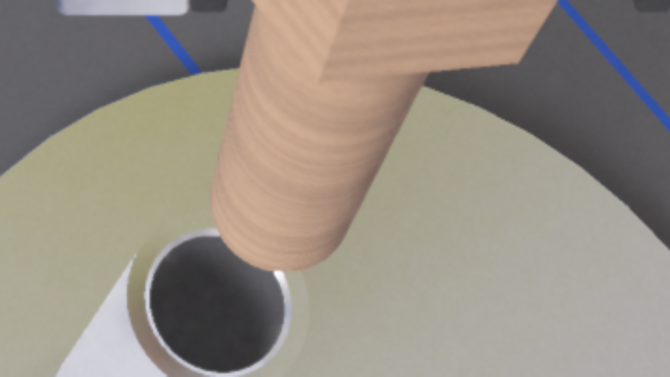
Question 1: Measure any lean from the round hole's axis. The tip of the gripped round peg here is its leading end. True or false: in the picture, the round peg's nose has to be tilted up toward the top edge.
False
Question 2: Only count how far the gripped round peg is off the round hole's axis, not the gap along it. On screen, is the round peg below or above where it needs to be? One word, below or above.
above
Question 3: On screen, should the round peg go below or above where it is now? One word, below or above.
below
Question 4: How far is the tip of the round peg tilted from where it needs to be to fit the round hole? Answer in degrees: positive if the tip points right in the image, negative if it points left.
+10°
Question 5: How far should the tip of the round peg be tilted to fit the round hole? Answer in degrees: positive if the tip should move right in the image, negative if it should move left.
-10°
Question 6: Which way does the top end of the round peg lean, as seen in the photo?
Left
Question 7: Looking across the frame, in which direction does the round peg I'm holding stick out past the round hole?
To the right.
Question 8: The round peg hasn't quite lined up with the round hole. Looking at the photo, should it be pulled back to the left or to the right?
It should be pulled back to the left.
